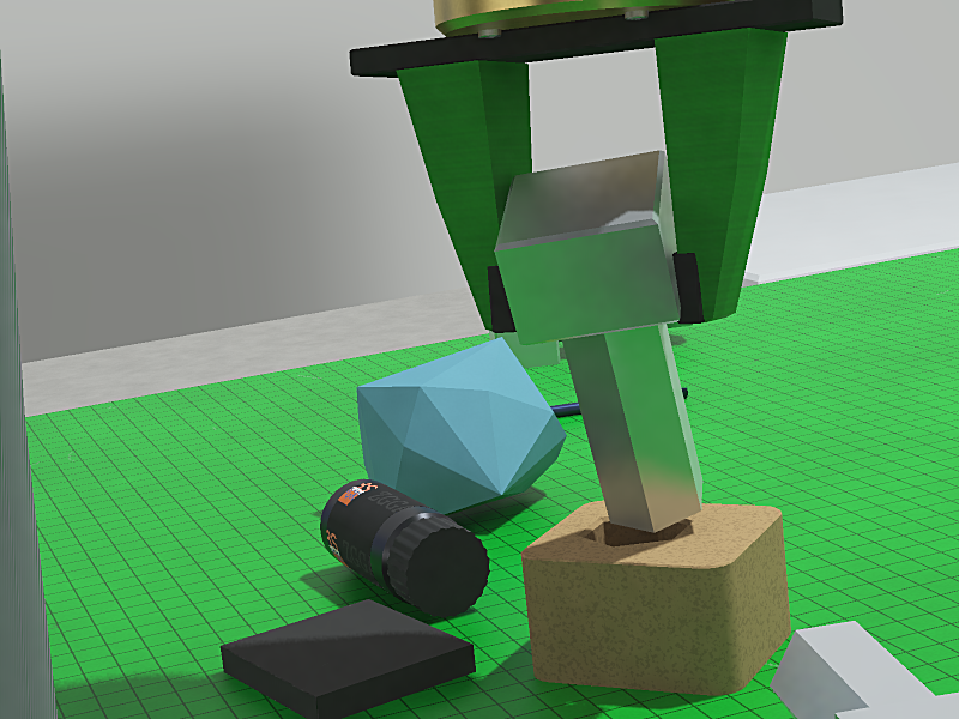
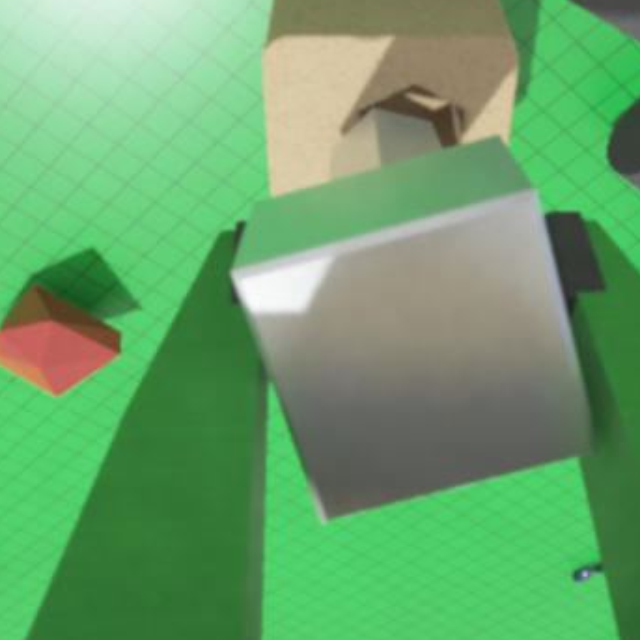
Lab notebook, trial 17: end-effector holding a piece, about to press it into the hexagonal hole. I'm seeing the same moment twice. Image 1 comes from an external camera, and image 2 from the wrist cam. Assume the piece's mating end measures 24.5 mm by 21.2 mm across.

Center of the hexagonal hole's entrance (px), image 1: (635, 528)
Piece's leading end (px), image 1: (656, 501)
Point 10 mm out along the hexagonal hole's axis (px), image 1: (631, 486)
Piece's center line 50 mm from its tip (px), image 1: (610, 316)
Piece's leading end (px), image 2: (389, 163)
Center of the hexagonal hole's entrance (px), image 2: (411, 138)
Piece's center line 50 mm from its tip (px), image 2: (405, 262)
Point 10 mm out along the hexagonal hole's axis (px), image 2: (415, 166)
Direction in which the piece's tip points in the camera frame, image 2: [-0.02, -0.27, 0.96]
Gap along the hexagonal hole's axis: 6 mm
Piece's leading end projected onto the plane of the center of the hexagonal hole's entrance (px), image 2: (387, 147)
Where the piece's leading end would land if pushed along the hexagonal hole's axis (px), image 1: (659, 525)
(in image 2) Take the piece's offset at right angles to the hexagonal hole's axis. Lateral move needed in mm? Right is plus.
5 mm
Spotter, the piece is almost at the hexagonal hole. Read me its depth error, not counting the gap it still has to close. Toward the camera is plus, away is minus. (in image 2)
-2 mm
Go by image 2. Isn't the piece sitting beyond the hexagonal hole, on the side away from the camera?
Yes
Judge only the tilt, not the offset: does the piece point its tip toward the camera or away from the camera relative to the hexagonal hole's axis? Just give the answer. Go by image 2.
Away
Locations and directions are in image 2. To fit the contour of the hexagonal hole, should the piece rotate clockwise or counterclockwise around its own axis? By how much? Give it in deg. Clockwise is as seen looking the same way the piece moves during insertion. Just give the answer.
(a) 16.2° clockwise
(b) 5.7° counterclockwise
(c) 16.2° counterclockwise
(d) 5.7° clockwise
a
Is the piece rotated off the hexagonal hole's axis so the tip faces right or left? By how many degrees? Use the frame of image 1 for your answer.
Right, 7.3°
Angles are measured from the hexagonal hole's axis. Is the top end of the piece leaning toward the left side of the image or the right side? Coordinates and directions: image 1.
Left side
